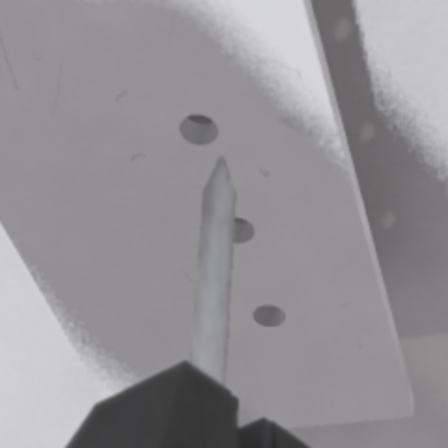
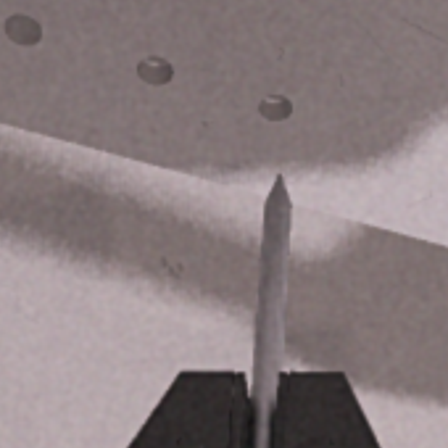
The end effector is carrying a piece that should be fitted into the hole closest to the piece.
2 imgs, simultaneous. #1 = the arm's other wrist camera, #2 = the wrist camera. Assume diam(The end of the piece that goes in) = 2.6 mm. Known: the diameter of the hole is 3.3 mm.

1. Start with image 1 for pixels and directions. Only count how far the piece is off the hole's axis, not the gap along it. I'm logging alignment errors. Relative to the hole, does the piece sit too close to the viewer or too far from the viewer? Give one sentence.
It sits too close to the viewer.

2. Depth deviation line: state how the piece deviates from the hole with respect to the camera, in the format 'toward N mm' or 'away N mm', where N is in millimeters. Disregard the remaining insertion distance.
toward 2 mm

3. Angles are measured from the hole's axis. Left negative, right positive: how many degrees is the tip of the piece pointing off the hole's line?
-3°

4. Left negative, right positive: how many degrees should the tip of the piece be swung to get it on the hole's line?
3°

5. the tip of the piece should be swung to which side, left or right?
right

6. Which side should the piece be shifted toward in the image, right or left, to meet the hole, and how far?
Left, 2 mm

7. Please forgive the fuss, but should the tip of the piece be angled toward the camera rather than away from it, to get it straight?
No

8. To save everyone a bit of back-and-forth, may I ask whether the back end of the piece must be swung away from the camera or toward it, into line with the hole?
Toward

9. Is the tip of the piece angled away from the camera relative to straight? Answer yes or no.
no
